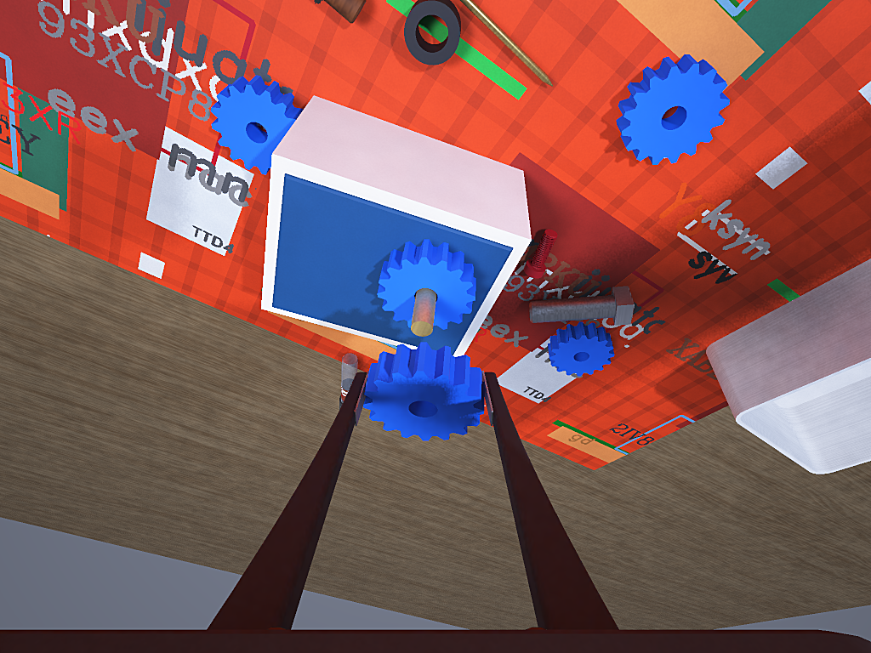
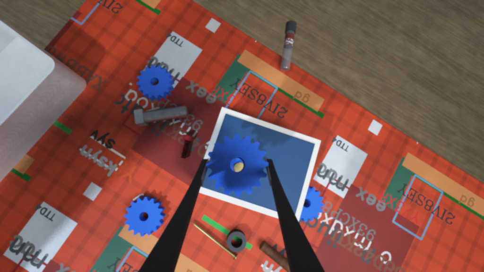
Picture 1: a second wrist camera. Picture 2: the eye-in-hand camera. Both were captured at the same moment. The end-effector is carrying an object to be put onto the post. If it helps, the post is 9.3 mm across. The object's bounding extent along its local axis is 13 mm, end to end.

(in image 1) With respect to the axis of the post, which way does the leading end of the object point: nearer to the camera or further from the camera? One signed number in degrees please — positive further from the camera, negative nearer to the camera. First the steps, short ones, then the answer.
If it were straight, the object would be seen about 53° from end-on
It's seen about 53° from end-on
Its tail end leans 53 - 53 = 0°
So: 0
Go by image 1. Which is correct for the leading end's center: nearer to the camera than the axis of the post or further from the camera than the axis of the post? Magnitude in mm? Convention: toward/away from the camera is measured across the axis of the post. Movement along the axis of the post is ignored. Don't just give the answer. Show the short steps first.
Leading end at [426, 381], post at [421, 328]
Gap along the axis ≈ 25.3 mm
Pushed straight on, it lands at [431, 333]
Its miss has a component of 2.8 px further from the camera
Scale that way ≈ 1.64 px/mm
Offset = 2.8 / 1.64 = 1.7 mm
So: 1.7 mm further
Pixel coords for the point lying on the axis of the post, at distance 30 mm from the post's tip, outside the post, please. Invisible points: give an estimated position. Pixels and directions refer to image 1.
[413, 386]
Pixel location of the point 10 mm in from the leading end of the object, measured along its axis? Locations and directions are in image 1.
[423, 402]
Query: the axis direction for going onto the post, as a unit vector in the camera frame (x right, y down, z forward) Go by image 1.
[0.08, -0.71, 0.70]
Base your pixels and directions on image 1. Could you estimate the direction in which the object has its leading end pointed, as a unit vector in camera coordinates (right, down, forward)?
[0.08, -0.71, 0.70]
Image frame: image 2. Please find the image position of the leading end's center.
[236, 164]
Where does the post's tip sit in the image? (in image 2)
[239, 167]
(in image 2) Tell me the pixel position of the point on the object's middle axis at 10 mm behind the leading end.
[237, 164]
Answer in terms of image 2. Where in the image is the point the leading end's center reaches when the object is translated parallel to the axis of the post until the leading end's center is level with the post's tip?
[235, 165]
